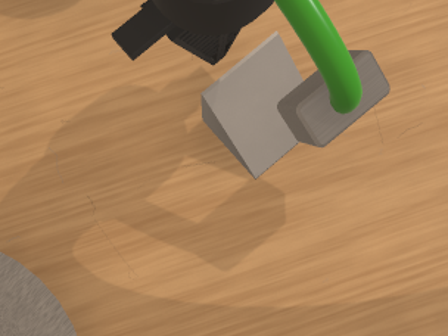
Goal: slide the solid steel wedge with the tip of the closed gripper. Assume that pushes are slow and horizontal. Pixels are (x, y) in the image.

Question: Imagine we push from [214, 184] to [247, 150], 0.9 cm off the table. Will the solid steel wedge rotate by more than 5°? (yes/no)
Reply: yes
